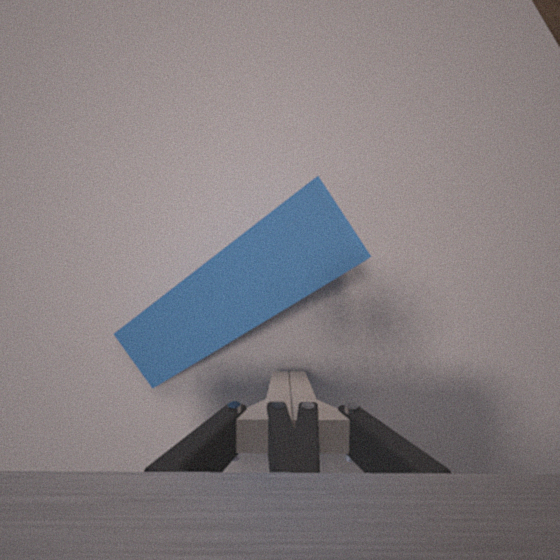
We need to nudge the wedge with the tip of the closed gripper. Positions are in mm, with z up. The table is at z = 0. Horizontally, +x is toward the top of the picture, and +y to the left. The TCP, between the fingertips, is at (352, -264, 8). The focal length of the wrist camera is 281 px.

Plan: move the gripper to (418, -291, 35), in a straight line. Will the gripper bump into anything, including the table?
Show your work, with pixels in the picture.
Path of the gripper's tip: (288, 383) to (365, 239)
Height above the table: 8 mm to 35 mm
After 46 mm, a finger hits the wedge at (309, 294).
Answer: Yes.
